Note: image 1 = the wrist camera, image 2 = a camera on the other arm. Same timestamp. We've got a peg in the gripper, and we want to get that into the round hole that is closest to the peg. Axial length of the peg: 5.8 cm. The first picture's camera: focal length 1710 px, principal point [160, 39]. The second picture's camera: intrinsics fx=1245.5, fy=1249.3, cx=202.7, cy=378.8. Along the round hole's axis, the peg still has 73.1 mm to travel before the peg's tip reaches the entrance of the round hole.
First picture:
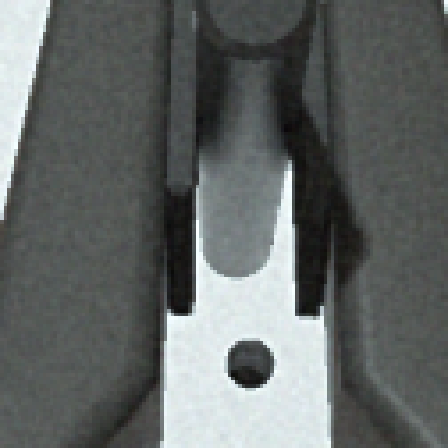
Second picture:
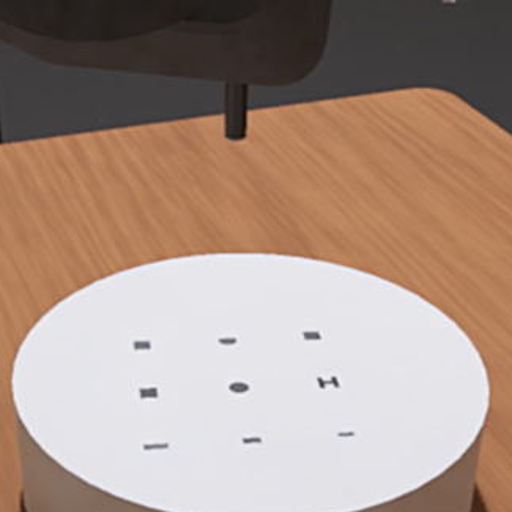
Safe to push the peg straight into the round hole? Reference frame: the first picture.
Not yet. Shift the peg 2.7 mm right. Then guide it straight in.
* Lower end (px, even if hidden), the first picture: [236, 244]
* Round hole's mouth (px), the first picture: [250, 363]
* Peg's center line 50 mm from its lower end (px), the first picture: [251, 53]
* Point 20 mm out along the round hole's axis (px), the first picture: [254, 341]
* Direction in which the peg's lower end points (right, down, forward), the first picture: [0.03, 0.30, 0.95]
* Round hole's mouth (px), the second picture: [239, 387]
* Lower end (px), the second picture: [235, 137]
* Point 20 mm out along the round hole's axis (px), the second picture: [240, 325]
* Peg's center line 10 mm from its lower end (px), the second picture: [236, 98]
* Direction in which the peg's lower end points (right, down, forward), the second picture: [-0.01, 0.83, 0.56]
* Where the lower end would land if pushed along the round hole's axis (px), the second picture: [229, 385]
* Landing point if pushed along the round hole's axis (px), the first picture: [226, 360]
